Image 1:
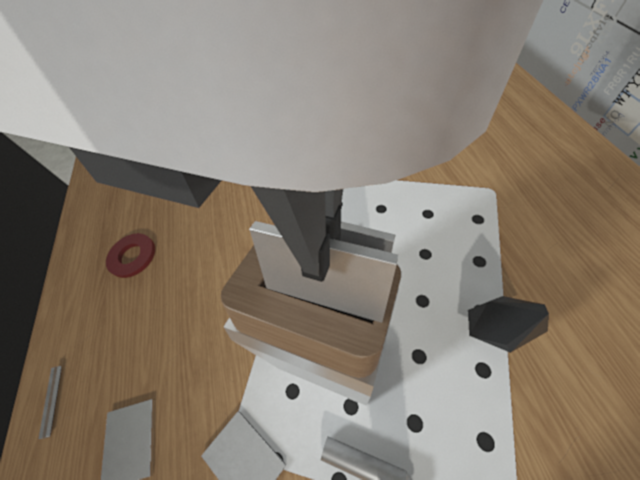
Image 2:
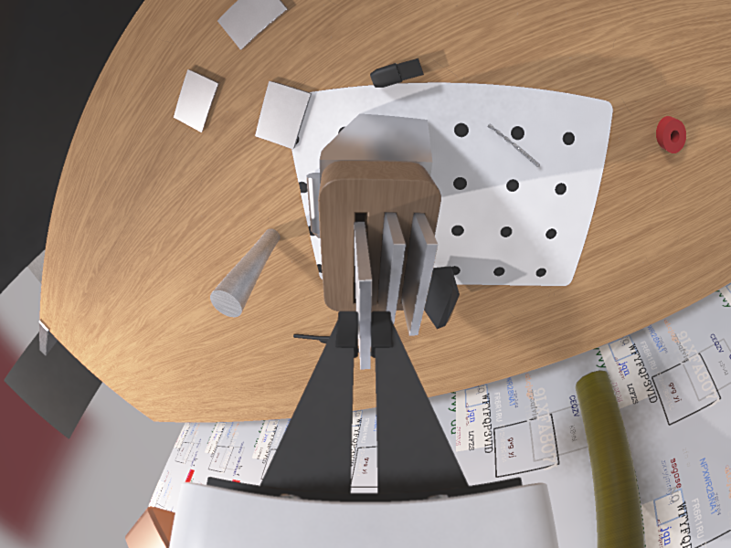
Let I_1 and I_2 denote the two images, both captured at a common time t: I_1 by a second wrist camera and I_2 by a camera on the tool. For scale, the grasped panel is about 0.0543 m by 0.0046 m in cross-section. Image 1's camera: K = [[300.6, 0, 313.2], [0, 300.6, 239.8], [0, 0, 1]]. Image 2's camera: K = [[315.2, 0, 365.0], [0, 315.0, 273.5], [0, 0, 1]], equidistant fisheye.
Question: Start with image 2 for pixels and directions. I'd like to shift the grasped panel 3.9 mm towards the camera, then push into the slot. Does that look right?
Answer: No. Twist the grasped panel 2 degrees clockwise, as seen from its back end. Then make that move, and slide it straight in.

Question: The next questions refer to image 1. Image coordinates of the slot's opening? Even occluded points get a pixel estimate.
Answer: (314, 298)

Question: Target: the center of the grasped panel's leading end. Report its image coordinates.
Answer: (322, 300)

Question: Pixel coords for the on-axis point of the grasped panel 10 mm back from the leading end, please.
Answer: (322, 288)

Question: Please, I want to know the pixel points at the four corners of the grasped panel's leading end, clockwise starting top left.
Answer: (271, 281), (384, 313), (382, 322), (266, 288)

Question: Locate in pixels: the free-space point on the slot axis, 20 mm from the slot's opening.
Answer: (312, 272)

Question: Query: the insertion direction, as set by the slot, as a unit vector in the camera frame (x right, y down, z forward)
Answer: [0.05, 0.68, 0.73]

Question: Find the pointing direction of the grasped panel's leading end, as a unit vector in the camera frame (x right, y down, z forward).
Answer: [0.05, 0.68, 0.73]

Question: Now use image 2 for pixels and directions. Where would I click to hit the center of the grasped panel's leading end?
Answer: (359, 269)

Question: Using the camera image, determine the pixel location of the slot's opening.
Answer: (359, 263)

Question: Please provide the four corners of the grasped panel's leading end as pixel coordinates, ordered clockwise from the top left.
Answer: (354, 222), (364, 221), (364, 308), (356, 308)

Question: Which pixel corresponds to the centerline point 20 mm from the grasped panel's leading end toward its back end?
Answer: (362, 297)

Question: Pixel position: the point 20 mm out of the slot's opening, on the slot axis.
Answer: (362, 291)

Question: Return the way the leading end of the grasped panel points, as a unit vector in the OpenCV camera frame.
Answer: [-0.07, -0.63, 0.77]

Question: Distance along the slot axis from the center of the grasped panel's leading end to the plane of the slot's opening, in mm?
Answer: 0.2 mm

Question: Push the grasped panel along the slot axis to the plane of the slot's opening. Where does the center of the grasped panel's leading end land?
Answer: (359, 269)

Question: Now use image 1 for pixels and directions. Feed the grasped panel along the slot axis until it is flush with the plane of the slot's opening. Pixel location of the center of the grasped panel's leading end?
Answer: (322, 300)

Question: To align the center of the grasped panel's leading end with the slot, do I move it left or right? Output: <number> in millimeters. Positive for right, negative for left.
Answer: -3.6

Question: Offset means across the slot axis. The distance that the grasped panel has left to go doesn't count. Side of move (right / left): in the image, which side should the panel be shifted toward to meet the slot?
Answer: Left
